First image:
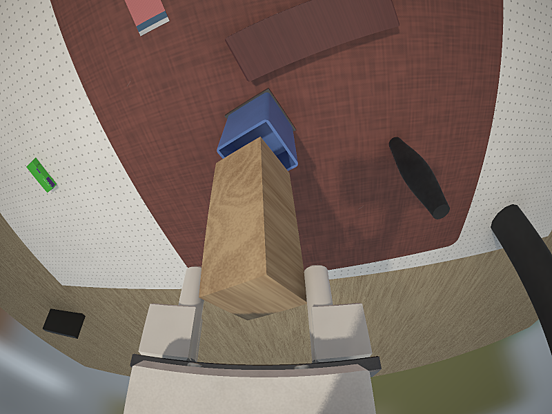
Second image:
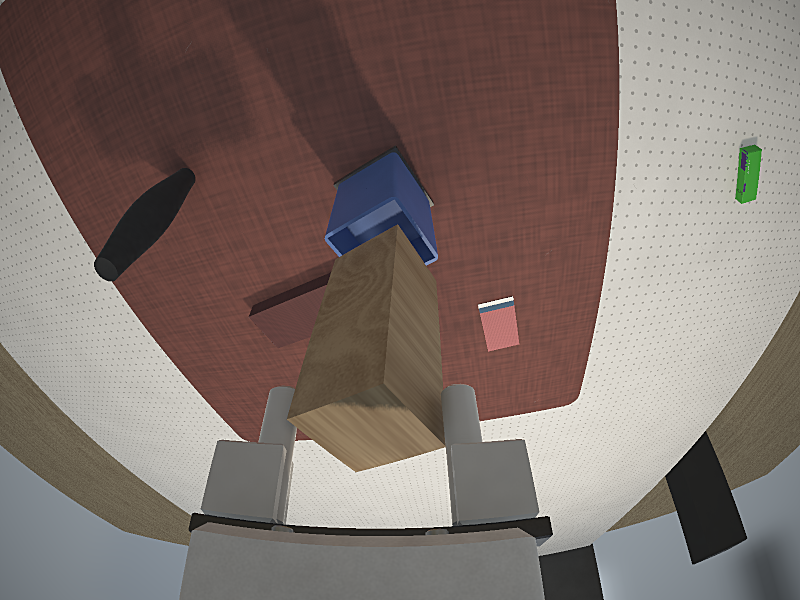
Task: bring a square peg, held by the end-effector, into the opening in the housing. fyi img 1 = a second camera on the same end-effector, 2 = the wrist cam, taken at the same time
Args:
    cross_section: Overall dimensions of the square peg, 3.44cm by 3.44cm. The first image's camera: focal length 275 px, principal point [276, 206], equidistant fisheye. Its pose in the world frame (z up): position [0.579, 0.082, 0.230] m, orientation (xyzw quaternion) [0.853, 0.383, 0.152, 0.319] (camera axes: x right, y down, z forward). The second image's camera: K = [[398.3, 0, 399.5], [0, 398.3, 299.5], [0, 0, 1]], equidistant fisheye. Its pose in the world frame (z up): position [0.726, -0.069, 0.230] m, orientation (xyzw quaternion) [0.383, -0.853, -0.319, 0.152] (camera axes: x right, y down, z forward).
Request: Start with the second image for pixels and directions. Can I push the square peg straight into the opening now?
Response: No. Tilt the square peg's back end 3° right and 5° away from the camera, pivoting on its tip. Shift the square peg 2.3 mm left. Then guide it straight in.
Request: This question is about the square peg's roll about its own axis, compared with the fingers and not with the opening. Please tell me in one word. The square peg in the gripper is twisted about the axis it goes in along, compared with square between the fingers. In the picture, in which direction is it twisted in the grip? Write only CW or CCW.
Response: CCW
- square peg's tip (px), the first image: [253, 167]
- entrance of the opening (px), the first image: [257, 157]
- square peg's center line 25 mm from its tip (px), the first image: [253, 194]
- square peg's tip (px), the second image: [386, 269]
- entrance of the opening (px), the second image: [382, 247]
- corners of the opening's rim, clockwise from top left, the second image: [327, 238], [394, 199], [435, 257], [371, 289]
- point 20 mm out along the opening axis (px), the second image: [381, 271]
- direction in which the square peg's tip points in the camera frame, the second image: [0.03, -0.59, 0.81]
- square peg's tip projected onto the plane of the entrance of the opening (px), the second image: [386, 250]
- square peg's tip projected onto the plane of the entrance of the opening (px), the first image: [254, 155]
